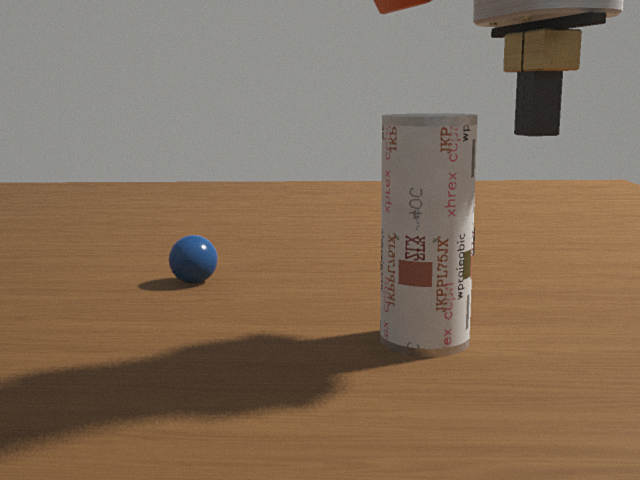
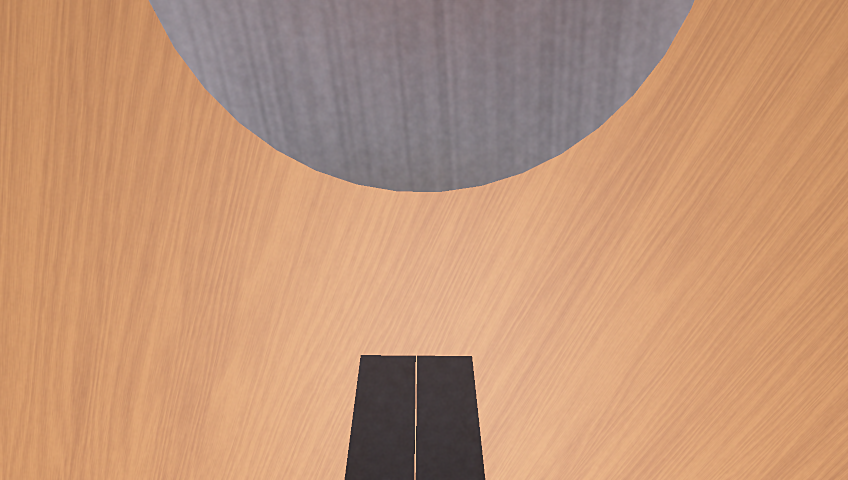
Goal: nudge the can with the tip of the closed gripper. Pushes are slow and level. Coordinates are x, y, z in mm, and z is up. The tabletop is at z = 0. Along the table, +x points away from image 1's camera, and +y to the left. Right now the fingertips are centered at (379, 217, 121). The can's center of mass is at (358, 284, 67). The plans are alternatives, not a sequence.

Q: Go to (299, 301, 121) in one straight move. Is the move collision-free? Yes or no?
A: No

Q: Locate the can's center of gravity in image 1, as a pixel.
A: (426, 231)

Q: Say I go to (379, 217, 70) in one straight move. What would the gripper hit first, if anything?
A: Nothing
